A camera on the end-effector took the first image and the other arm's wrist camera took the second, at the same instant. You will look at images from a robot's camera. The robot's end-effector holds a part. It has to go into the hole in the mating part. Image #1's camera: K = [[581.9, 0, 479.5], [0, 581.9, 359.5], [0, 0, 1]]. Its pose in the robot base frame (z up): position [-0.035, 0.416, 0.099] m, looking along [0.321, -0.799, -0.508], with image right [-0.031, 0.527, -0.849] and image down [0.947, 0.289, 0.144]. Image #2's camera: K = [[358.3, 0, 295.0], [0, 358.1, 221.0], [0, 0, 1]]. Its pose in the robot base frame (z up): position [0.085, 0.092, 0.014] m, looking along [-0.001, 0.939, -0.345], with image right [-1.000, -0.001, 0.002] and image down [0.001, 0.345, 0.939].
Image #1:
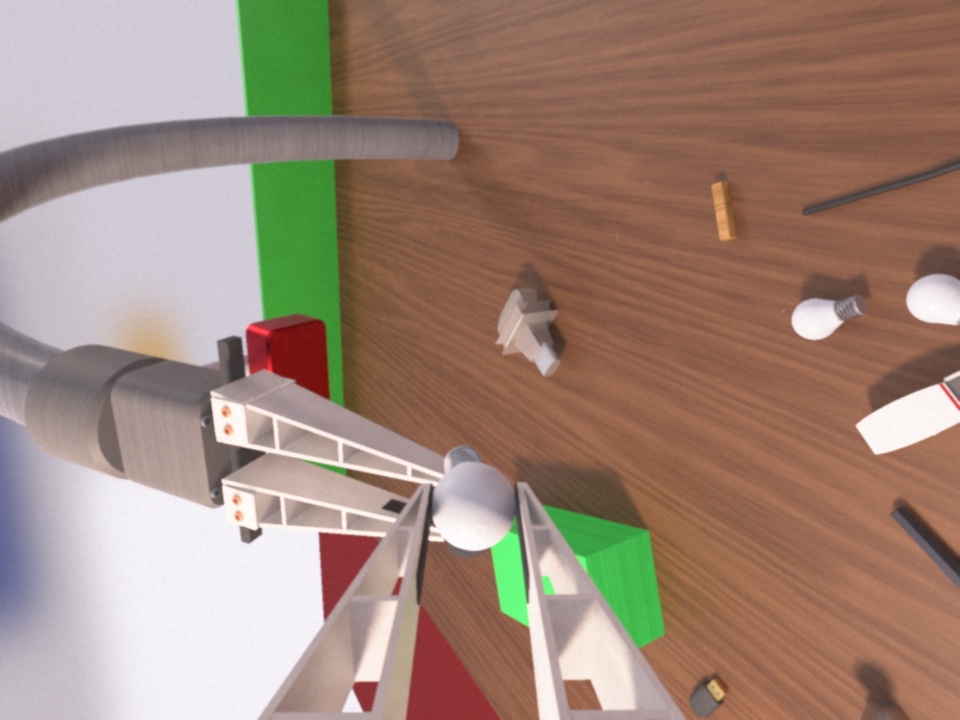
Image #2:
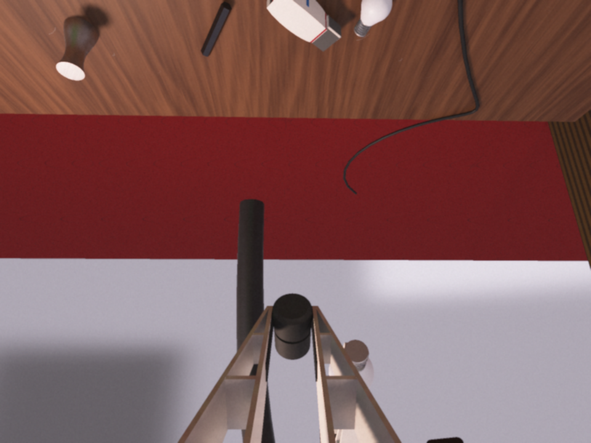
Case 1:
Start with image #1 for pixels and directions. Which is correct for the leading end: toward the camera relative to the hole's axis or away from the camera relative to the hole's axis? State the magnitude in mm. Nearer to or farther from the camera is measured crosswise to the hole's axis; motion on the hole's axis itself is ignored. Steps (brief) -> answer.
Image #1: leading end at [462, 461], hole at [468, 538]
Image #2: leading end at [356, 350], hole at [292, 344]
Let g be the gap along the axis, d the offset away from image #1's camera, and s the offset to the right in image #1
s ≈ -2.8 mm
In image #1 it looks -23.6 mm out along the axis: 0.58 g + 0.81 d + 0.01 s = -23.6
In image #2 it looks 30.3 mm across the axis (right is positive): -1.0 d + 0.01 s = 30.3
Solving: g = 1.7 mm, d = -30.3 mm
Answer: Toward, 30.3 mm
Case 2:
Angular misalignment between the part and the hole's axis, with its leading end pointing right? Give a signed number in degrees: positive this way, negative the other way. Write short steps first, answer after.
Leading end at [462, 461]
30 mm back along its center line: [475, 512]
If it were straight, that would be at [459, 514]
The difference has a component of 16.1 px right
At about 3.66 px/mm, that's 16.1 / 3.66 = 4.4 mm
Its back end leans asin(4.4 / 30) = 8° that way, so its leading end points left
Answer: -8
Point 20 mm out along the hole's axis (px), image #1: [467, 577]
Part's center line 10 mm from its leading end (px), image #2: [354, 359]
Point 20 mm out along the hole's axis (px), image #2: [292, 366]
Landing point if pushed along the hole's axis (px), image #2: [357, 348]
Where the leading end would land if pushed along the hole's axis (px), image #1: [462, 458]
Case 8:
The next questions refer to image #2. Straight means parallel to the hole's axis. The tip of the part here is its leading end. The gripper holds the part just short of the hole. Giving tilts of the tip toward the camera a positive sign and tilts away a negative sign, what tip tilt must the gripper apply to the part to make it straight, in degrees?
-9°
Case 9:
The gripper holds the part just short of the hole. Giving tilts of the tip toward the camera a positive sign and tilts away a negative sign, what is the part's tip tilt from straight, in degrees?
+9°
